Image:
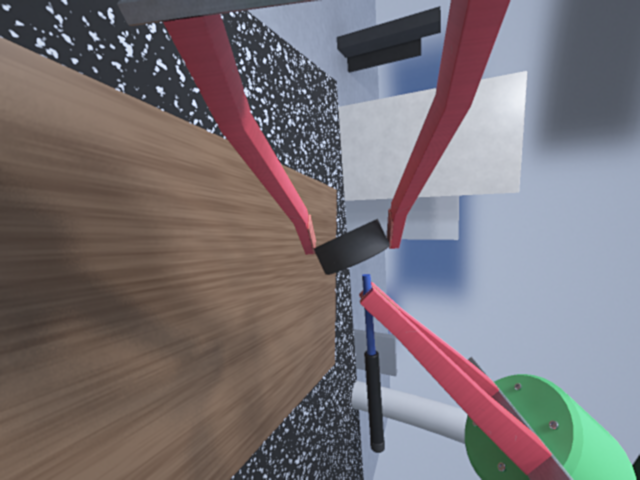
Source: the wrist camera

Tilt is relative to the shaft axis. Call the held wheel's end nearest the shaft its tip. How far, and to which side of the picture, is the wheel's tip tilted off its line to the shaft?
20.9° to the right
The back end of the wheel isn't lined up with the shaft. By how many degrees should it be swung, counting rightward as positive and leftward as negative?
+20.9°
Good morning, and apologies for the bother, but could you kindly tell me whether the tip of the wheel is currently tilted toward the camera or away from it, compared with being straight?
Toward
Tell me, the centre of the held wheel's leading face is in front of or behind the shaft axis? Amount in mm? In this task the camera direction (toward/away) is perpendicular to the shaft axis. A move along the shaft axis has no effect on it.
Hard to tell from this view: probably between 2.0 mm behind and 13.0 mm behind. I'd look again from closer, or from another side.
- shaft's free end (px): [366, 274]
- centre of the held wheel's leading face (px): [357, 260]
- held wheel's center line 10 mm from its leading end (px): [351, 246]
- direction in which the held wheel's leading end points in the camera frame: [0.42, 0.91, -0.01]
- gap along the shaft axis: 8.7 mm
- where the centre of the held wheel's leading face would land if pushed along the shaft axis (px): [358, 273]
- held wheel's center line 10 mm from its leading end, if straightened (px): [356, 244]
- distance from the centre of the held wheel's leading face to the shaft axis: 7.5 mm
